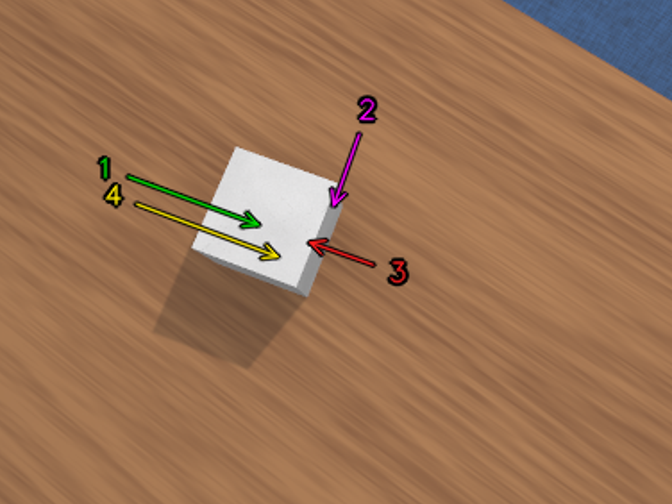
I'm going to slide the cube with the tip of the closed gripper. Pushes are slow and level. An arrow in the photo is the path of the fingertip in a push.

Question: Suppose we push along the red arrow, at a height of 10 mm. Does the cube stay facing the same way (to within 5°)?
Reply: Yes.

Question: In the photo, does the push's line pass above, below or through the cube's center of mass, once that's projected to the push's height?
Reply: Through it

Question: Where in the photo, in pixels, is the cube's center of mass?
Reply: (273, 225)

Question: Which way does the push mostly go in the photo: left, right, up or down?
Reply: left

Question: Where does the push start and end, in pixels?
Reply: From (373, 264) to (310, 242)
